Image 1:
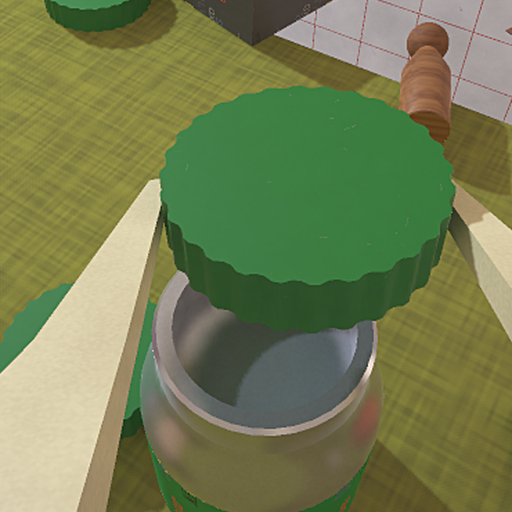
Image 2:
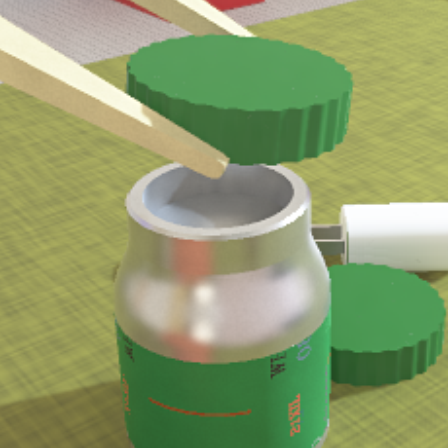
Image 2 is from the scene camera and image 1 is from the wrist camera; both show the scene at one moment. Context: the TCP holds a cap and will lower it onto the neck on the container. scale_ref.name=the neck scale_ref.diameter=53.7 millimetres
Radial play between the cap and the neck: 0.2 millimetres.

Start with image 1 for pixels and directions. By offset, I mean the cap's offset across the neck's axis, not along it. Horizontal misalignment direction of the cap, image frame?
right
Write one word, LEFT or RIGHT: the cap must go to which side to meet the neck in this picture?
LEFT
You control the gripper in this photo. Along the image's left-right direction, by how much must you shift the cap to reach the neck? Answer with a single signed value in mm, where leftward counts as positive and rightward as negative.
+7 mm
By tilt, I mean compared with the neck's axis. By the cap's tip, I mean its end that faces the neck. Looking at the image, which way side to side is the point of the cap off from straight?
Right
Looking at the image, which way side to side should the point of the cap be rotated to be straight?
Left
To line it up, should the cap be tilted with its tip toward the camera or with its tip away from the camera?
Tilt it 5° with its tip away from the camera.
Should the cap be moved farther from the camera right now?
No
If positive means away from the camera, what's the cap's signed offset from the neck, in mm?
+11 mm
